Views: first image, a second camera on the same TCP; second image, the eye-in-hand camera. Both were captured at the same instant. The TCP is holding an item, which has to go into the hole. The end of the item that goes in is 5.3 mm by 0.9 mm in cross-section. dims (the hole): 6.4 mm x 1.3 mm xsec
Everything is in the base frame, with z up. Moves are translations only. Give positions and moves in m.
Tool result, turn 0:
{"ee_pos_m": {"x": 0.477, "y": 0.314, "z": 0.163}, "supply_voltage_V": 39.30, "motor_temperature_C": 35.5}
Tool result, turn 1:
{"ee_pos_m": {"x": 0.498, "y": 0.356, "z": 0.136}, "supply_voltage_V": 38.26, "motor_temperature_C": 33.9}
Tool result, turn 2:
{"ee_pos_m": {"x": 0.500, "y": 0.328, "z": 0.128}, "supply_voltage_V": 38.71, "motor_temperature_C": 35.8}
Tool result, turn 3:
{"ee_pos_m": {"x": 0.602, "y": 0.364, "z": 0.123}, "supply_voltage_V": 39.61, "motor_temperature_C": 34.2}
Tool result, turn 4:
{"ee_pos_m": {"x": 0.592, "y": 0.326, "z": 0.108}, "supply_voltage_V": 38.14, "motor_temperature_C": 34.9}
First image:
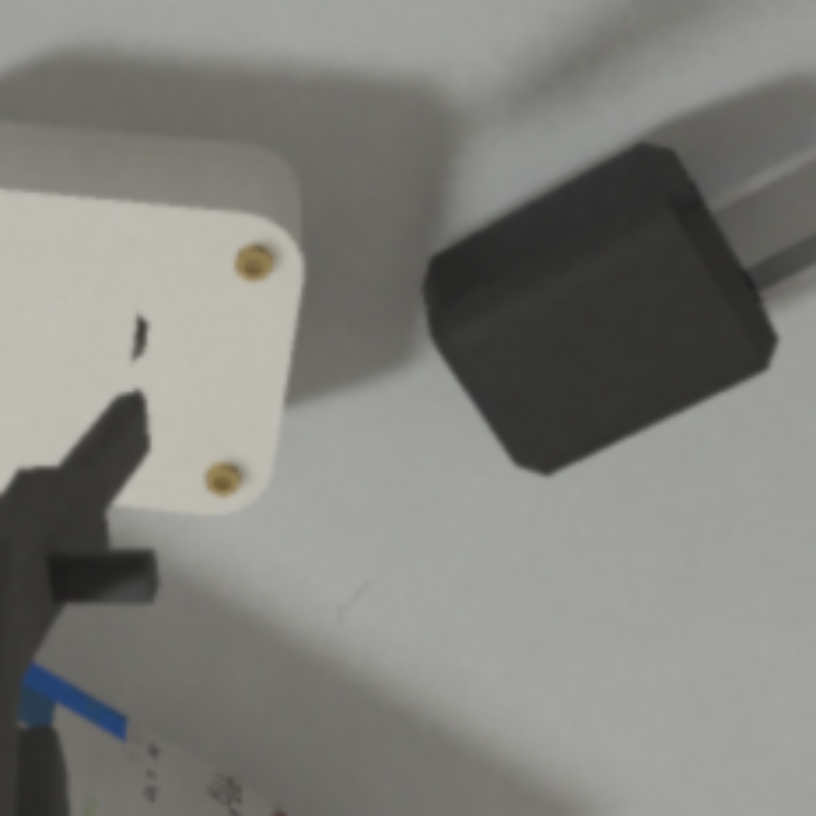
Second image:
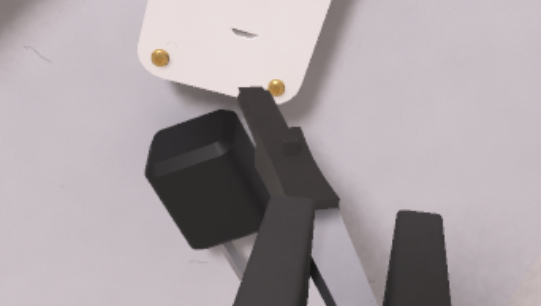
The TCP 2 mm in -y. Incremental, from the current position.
{"x": 0.000, "y": -0.002, "z": 0.000}
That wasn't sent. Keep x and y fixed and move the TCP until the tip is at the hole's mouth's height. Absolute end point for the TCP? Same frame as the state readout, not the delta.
{"x": 0.592, "y": 0.326, "z": 0.087}
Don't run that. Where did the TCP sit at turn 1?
{"x": 0.498, "y": 0.356, "z": 0.136}
